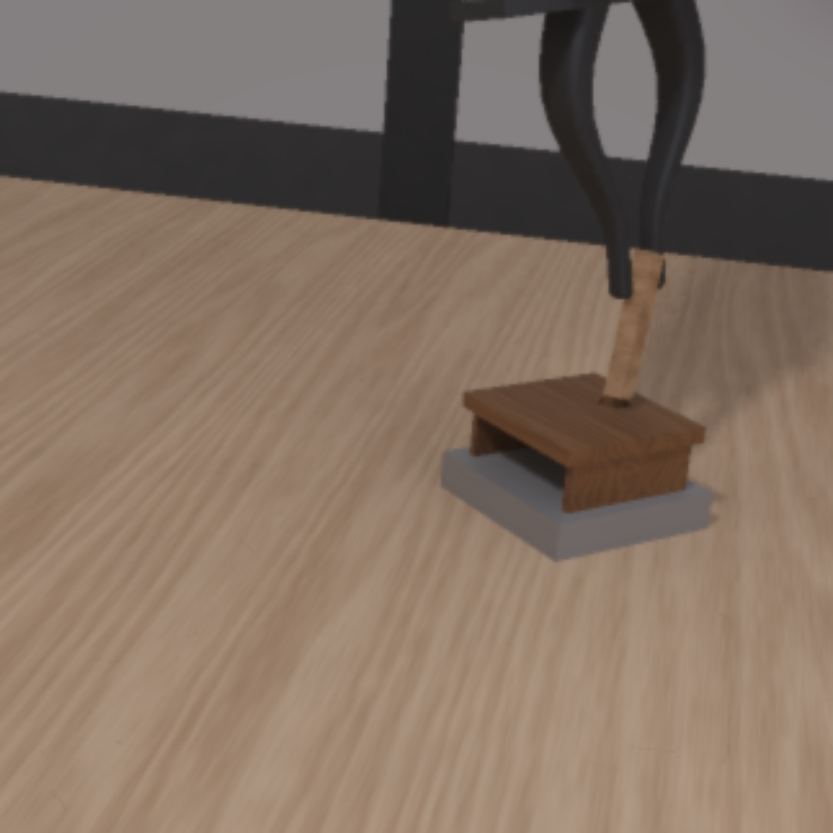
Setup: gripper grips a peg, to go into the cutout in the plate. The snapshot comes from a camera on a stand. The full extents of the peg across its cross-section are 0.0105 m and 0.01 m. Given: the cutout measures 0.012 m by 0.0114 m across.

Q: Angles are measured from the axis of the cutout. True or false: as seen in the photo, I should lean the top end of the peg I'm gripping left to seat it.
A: True

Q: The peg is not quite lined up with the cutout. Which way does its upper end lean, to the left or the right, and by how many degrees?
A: To the right, 5°
